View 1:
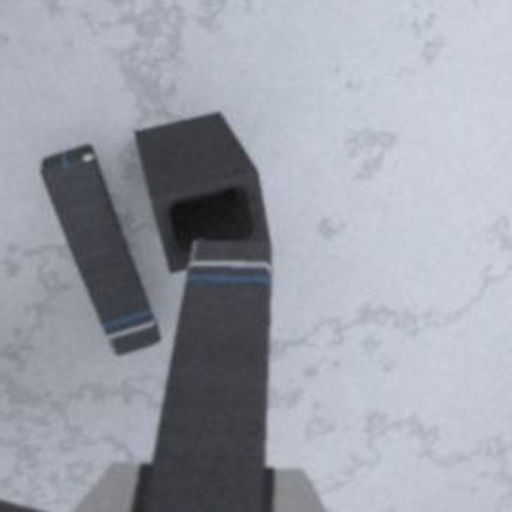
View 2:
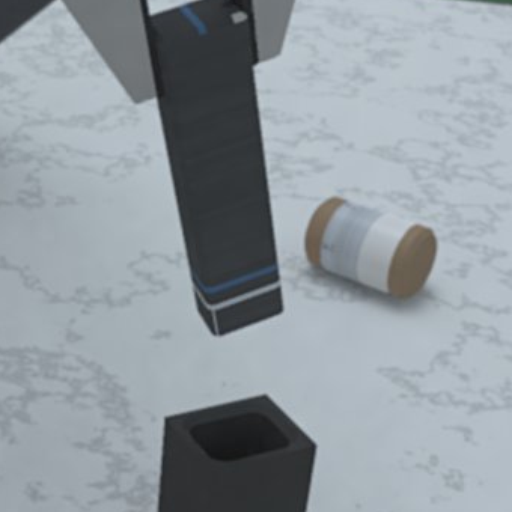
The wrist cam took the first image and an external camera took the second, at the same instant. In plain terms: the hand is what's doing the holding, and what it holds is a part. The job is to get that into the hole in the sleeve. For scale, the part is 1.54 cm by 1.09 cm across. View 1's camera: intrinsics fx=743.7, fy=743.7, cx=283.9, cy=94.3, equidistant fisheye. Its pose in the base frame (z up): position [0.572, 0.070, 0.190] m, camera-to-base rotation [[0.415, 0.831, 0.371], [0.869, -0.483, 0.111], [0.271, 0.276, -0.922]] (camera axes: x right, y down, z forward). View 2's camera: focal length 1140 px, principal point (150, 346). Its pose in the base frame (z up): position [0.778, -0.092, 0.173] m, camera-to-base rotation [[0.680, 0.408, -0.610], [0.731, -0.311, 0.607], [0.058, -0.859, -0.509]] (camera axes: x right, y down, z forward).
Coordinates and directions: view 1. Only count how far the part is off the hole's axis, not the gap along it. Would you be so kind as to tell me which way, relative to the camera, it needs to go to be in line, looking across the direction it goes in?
Away from the camera

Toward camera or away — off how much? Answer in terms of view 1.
4.5 mm toward the camera.

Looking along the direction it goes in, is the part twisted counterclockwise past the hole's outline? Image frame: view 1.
No.

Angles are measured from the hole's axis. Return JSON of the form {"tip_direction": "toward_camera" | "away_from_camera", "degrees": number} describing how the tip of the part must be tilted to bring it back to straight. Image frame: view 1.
{"tip_direction": "away_from_camera", "degrees": 1.6}

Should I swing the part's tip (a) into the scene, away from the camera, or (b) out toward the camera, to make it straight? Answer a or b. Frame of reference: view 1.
a

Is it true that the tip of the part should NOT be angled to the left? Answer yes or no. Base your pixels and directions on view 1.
no

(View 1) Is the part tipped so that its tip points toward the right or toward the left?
Its tip points toward the right.
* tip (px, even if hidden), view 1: (232, 260)
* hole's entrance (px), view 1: (213, 223)
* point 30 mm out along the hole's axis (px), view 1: (242, 290)
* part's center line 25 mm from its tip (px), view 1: (223, 347)
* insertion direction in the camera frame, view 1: [-0.27, -0.28, 0.92]
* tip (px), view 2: (240, 312)
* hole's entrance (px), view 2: (240, 430)
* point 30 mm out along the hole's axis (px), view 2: (255, 304)
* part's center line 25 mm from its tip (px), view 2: (224, 211)
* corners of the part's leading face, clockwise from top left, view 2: (201, 311), (262, 288), (281, 314), (217, 337)
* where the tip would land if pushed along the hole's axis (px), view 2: (228, 419)
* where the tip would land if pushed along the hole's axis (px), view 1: (209, 206)
